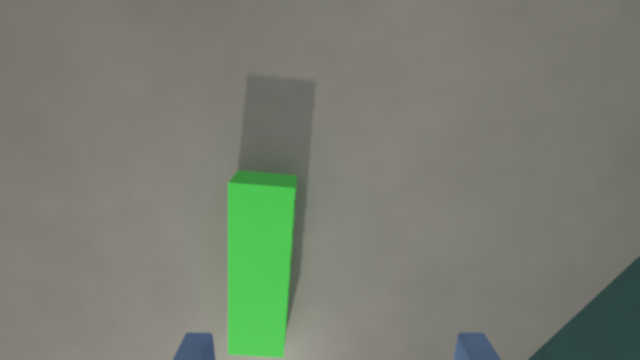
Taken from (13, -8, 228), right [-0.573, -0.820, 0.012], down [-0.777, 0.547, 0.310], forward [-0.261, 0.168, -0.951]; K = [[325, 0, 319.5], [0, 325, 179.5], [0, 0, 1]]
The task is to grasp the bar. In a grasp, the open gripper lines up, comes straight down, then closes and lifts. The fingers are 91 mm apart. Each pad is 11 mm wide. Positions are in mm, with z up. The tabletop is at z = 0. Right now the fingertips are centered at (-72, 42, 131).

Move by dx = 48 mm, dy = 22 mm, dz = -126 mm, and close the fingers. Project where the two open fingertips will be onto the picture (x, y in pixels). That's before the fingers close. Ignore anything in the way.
(198, 177) and (326, 178)

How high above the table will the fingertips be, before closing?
5 mm

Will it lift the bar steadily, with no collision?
Yes.

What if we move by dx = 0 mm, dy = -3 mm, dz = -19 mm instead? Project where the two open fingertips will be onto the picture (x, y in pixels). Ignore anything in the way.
(233, 308) and (443, 308)

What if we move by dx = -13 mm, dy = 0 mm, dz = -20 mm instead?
(246, 330) and (450, 330)

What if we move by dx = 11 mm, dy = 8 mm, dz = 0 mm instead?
(176, 338) and (421, 337)
